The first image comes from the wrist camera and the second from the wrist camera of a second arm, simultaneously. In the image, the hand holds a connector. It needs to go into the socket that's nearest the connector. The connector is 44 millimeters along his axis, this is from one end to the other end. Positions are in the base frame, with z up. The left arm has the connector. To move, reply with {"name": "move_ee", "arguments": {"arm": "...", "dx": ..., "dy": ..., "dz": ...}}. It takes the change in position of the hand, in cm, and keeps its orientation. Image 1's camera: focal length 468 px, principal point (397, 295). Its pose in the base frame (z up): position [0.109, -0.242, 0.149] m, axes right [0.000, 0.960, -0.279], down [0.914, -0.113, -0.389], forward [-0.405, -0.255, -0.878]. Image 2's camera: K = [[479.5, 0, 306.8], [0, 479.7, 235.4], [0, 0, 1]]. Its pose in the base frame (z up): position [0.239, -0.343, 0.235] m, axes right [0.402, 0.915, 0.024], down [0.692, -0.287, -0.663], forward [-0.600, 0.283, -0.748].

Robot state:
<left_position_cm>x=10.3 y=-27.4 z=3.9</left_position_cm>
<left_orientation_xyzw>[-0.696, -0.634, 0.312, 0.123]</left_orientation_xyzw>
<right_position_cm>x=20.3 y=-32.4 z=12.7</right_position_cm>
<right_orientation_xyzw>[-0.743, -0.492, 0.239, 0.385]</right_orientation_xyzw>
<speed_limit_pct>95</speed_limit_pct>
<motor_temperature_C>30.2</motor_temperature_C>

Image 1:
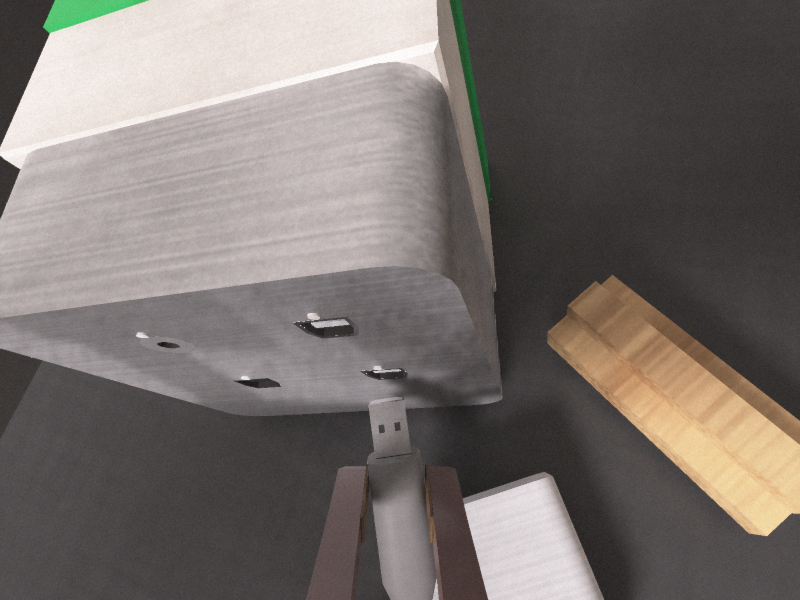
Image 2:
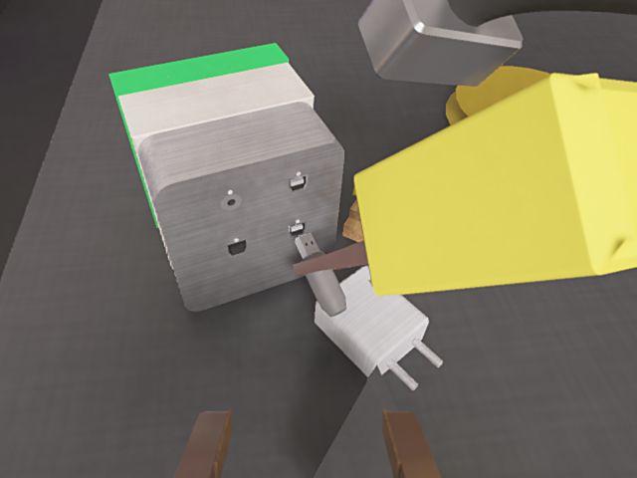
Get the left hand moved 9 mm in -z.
{"name": "move_ee", "arguments": {"arm": "left", "dx": 0.0, "dy": 0.0, "dz": -0.9}}
